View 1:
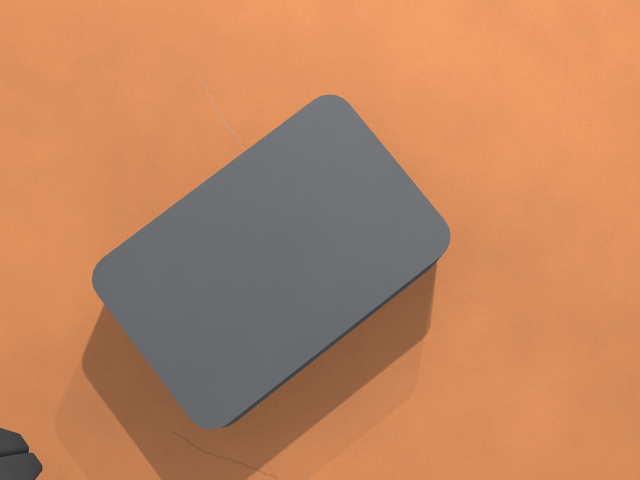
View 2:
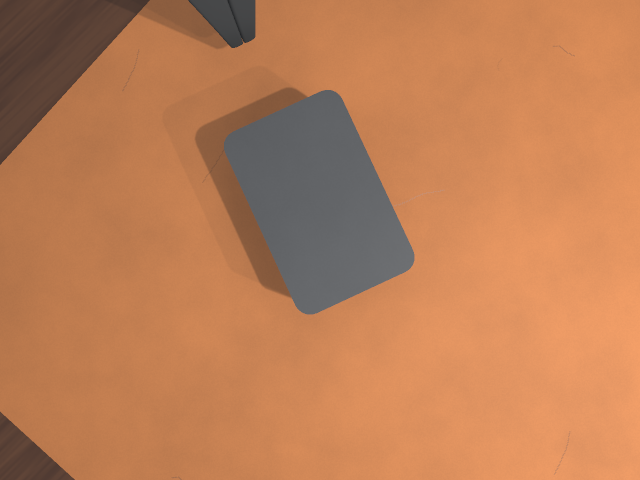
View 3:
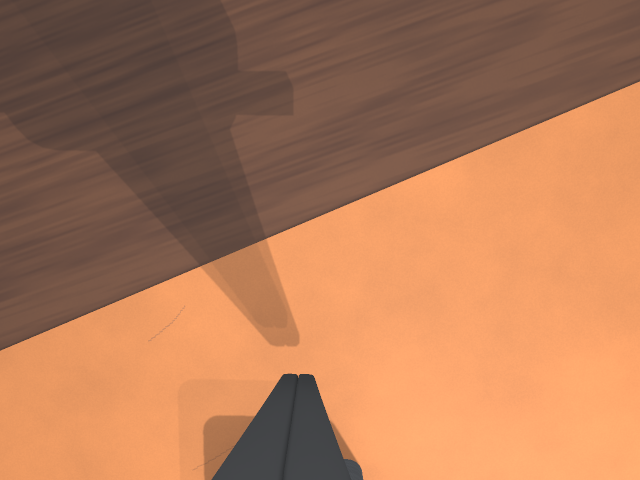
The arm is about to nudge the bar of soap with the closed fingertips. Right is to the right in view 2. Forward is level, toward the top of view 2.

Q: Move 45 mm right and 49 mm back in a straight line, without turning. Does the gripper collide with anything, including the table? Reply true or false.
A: true
